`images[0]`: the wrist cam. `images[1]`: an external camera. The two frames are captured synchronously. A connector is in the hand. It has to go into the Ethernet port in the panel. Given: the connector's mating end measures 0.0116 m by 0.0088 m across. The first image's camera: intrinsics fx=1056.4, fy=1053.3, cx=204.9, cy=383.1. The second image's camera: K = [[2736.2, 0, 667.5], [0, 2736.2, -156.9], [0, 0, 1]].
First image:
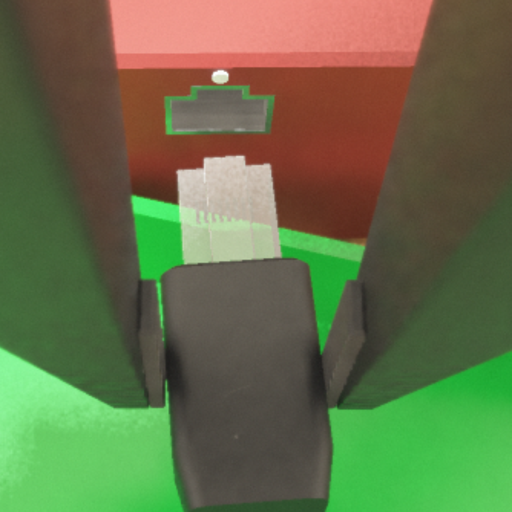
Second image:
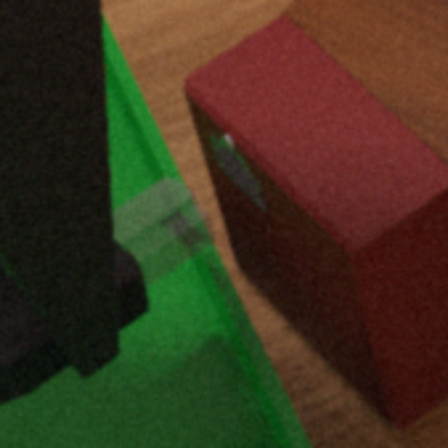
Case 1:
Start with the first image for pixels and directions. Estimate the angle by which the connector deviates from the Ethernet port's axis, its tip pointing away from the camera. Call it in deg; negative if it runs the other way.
4
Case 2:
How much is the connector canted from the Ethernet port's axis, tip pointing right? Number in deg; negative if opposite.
-4
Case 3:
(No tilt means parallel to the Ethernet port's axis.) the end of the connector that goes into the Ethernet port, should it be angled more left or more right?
right
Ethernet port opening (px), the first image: (219, 115)
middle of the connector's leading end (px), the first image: (223, 181)
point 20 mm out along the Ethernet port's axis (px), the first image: (222, 254)
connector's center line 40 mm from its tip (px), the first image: (253, 480)
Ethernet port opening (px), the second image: (239, 174)
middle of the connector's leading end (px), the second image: (191, 208)
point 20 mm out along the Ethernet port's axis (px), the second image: (136, 242)
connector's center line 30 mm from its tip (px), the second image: (36, 311)
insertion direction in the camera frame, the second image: [0.75, -0.50, 0.43]
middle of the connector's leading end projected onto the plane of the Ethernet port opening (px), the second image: (240, 175)
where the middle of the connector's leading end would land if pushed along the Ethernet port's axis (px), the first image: (221, 115)
